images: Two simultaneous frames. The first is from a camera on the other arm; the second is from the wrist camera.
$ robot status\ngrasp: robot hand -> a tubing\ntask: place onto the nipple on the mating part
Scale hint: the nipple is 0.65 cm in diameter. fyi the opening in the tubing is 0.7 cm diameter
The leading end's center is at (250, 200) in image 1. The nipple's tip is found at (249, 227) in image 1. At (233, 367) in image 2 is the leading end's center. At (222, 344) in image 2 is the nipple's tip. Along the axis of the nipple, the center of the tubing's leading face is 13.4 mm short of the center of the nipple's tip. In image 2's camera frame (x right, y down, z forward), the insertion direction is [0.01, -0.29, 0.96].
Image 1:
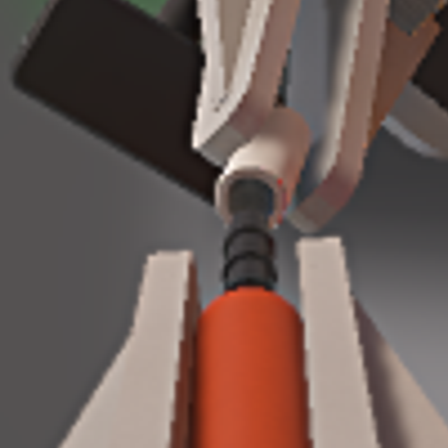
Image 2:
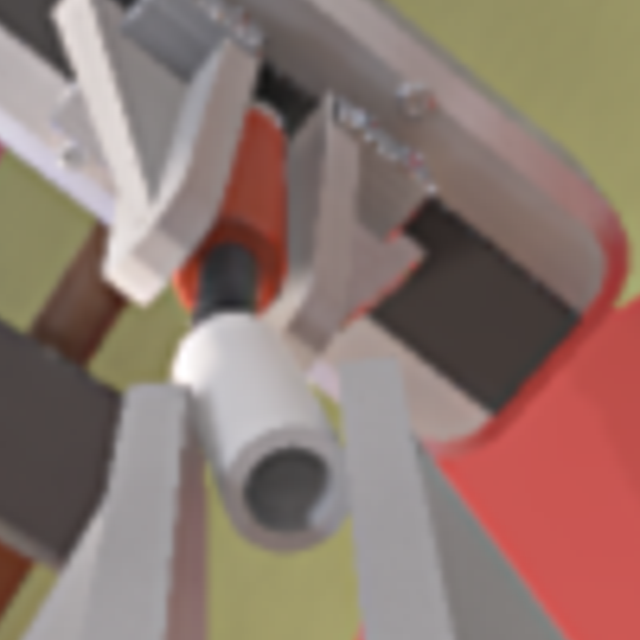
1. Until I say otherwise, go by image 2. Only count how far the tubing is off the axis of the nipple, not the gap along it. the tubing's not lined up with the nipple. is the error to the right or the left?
to the right
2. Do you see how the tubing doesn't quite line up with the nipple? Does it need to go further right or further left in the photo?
It needs to go further left.
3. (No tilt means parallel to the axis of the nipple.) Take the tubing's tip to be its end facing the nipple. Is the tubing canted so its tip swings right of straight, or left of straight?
Left
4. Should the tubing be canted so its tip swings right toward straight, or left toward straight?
Right
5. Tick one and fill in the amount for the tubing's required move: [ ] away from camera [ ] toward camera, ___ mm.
Away from camera, 1.9 mm
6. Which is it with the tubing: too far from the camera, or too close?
Too close to the camera, 1.9 mm.
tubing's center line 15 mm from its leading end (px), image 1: (266, 166)
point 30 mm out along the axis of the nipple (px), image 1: (248, 141)
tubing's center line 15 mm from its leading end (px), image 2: (260, 425)
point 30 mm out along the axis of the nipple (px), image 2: (211, 448)
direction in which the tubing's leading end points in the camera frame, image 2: [-0.15, -0.32, 0.94]
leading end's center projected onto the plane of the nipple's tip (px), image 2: (236, 326)
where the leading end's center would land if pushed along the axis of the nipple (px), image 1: (251, 243)
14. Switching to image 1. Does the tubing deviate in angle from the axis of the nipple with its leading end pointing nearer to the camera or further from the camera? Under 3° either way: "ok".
nearer
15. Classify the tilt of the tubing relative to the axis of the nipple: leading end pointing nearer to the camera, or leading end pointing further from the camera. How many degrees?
4° nearer
